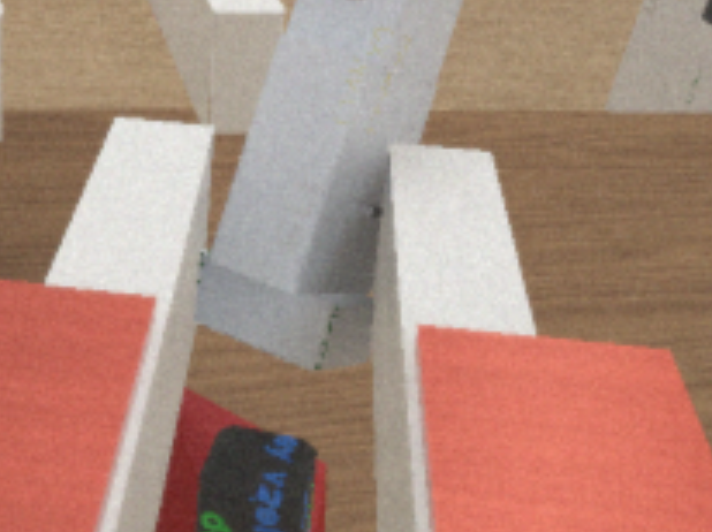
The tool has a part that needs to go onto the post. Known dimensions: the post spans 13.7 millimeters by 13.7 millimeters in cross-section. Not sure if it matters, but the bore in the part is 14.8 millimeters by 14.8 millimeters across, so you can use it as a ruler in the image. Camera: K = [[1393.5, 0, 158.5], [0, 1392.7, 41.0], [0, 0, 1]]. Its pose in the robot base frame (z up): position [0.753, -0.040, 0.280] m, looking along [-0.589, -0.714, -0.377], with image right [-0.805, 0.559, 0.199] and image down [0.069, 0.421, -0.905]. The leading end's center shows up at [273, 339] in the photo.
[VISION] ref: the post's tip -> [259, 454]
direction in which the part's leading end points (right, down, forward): [-0.30, 0.95, 0.00]
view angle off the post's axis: 54 deg
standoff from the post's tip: 15.6 mm
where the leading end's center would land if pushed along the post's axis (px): [265, 442]
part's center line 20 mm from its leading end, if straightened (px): [284, 198]
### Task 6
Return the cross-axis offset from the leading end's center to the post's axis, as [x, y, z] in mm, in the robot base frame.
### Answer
[2.3, 1.6, 0.0]
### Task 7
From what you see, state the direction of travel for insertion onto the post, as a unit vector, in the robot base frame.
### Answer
[-0.10, 0.13, -0.99]
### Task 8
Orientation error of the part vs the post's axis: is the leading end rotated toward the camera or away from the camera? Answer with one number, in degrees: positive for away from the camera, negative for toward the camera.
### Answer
-21
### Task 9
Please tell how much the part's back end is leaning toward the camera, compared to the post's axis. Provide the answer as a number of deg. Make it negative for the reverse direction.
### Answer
-21
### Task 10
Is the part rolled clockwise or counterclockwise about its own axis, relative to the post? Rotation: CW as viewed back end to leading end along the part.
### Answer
clockwise
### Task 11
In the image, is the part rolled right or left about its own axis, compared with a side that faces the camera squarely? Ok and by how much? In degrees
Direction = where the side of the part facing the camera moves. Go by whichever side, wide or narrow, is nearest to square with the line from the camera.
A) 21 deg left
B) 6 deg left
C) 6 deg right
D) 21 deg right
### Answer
A
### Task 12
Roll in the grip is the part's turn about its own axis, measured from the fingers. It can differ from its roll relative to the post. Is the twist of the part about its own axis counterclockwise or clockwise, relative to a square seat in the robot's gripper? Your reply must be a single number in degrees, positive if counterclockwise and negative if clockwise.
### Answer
-23
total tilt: 25 deg
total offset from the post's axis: 2.8 mm
